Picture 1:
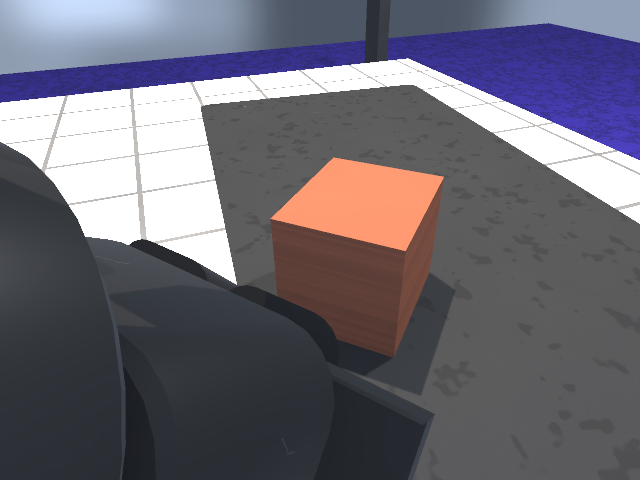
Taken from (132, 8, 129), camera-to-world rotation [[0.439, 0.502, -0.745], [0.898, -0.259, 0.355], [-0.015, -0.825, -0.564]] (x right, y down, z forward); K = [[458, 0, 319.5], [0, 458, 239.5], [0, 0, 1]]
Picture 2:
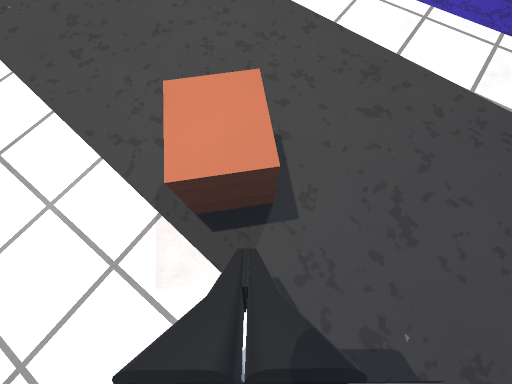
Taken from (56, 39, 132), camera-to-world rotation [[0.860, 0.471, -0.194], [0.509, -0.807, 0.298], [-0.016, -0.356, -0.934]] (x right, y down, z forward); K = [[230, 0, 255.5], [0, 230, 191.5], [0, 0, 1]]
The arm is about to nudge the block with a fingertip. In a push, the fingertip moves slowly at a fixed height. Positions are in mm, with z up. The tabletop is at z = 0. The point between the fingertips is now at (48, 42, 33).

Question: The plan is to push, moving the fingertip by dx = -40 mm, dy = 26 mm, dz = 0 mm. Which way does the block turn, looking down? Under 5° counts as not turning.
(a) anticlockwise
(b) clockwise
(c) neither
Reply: b

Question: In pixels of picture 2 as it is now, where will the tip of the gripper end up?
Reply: (203, 168)

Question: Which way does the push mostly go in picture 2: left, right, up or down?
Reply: up

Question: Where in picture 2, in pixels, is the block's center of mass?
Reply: (224, 148)

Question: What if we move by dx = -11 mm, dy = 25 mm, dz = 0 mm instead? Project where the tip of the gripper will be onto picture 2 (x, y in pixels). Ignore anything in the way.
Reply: (256, 198)

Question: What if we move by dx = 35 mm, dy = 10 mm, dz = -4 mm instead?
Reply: (332, 284)

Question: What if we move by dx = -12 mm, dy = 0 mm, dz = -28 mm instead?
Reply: (231, 253)

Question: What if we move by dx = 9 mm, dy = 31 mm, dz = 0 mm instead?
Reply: (299, 209)
